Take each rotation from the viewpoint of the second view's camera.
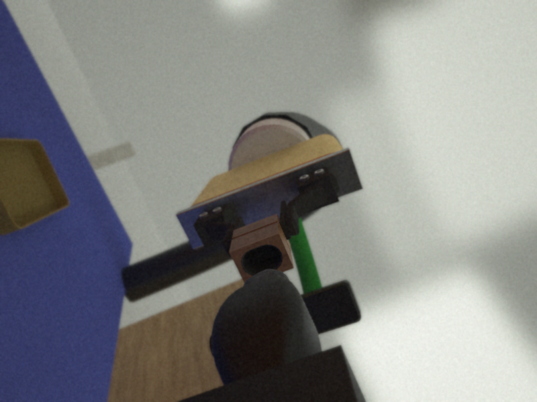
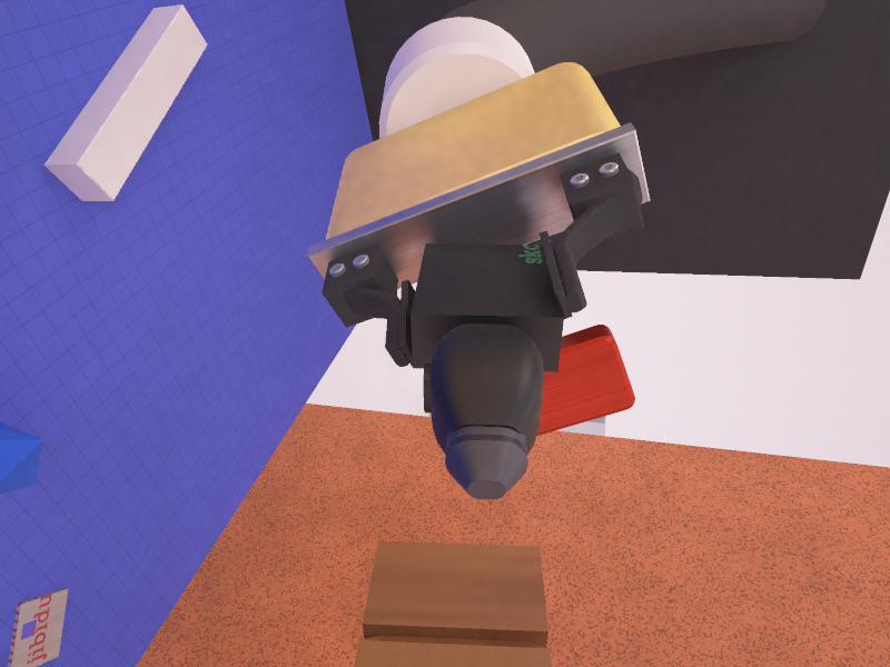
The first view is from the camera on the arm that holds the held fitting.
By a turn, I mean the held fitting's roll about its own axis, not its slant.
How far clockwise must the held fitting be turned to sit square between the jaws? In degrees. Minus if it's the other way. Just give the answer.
-22
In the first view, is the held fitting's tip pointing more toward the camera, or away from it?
away
